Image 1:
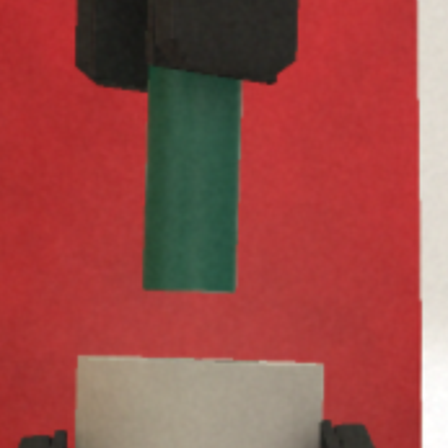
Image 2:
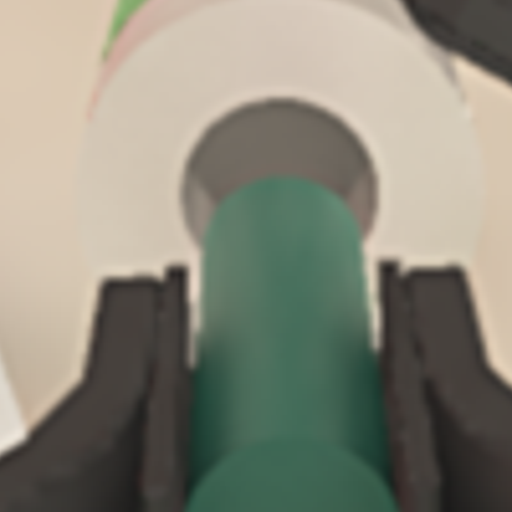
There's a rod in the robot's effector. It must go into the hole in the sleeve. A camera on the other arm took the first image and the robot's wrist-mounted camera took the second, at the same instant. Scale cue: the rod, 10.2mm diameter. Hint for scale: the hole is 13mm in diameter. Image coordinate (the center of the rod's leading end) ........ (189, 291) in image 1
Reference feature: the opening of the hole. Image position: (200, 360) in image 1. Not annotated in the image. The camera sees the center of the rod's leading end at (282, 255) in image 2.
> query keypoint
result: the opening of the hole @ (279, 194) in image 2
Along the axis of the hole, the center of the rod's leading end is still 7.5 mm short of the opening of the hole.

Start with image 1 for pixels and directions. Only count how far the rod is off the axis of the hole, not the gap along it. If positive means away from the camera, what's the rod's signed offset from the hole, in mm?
-1 mm

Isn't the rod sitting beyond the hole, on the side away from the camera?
No
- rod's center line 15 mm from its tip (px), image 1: (193, 152)
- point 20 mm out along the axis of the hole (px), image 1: (206, 177)
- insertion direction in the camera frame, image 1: [-0.03, 1.00, -0.01]
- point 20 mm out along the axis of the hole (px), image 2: (282, 284)
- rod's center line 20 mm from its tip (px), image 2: (285, 356)
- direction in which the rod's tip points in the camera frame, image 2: [-0.02, -0.21, 0.98]
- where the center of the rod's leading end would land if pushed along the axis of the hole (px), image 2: (281, 222)
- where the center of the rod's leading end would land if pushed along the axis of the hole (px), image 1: (186, 360)
